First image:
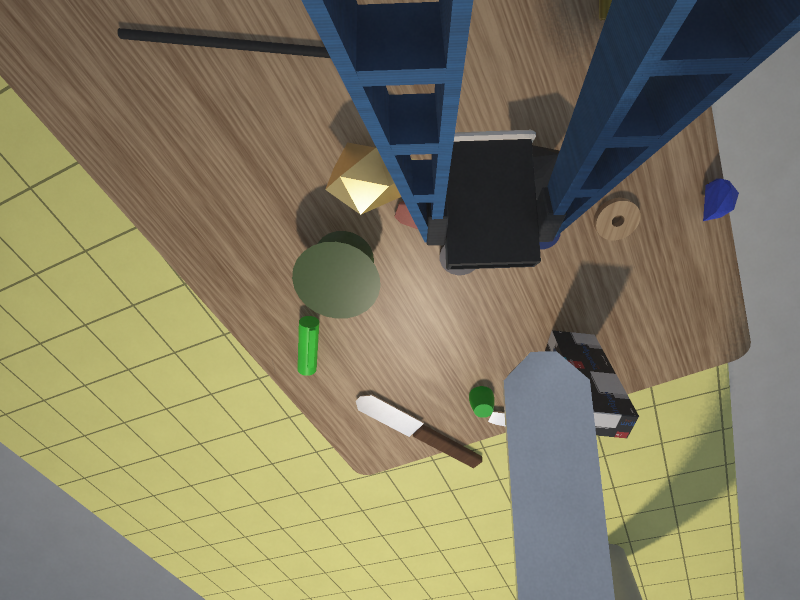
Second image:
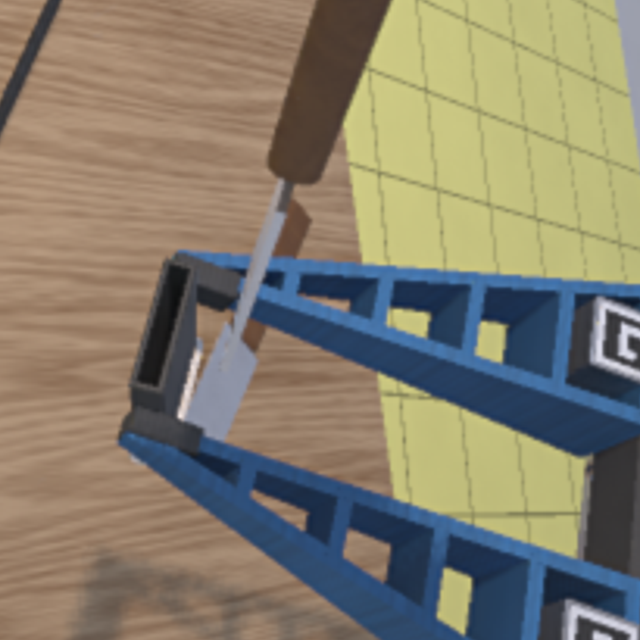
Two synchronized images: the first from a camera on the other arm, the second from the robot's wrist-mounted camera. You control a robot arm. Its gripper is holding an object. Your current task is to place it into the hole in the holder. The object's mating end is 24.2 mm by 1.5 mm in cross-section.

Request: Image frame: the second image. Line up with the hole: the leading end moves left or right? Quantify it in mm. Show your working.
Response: Leading end at (234, 328), hole at (163, 323)
Gap along the axis ≈ 28.8 mm
Pushed straight in, it lands at (230, 384)
Its miss has a component of 67.5 px right
Scale that way ≈ 4.86 px/mm
Offset = 67.5 / 4.86 = 13.9 mm
=> 13.9 mm left

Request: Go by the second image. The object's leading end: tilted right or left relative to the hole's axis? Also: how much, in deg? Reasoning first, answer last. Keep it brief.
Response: Leading end at (234, 328)
50 mm back along its center line: (279, 203)
If it were straight, that would be at (242, 200)
The difference has a component of 36.5 px right
At about 6.46 px/mm, that's 36.5 / 6.46 = 5.7 mm
Its tail end leans asin(5.7 / 50) = 7° that way, so its leading end points left
=> 7° left

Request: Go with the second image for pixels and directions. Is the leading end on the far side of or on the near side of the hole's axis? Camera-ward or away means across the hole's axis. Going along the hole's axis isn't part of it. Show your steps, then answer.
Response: The second image: leading end at (234, 328), hole at (163, 323)
The first image: leading end at (543, 351), hole at (492, 266)
Let g be the gap along the axis, d the offset away from the second image's camera, and s the offset to the right in the second image
s ≈ 13.9 mm
In the second image it looks -1.3 mm out along the axis: 0.4 g + 0.92 d - 0.05 s = -1.3
In the first image it looks 25.3 mm out along the axis: 0.98 g + 0.01 d - 0.2 s = 25.3
Solving: g = 28.8 mm, d = -13.2 mm
=> near side
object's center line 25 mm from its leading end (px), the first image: (551, 444)
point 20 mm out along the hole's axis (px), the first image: (496, 326)
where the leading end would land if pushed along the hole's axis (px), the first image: (535, 253)
